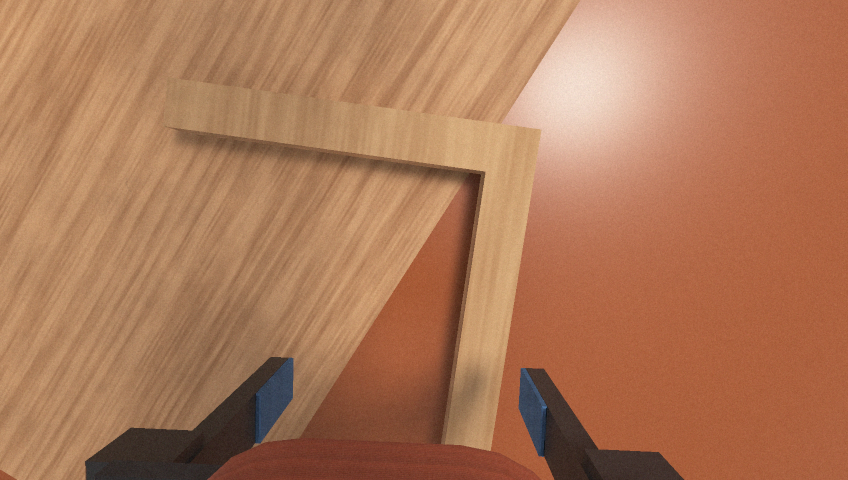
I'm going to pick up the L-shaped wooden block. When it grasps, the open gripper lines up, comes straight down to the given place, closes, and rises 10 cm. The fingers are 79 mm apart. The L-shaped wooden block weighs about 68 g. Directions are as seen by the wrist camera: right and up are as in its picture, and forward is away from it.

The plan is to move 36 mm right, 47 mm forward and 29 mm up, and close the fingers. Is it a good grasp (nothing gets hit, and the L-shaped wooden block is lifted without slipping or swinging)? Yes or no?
Yes

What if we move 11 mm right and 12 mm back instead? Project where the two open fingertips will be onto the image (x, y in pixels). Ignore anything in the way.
(317, 388) and (561, 399)

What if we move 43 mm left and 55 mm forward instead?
(234, 343) and (403, 350)
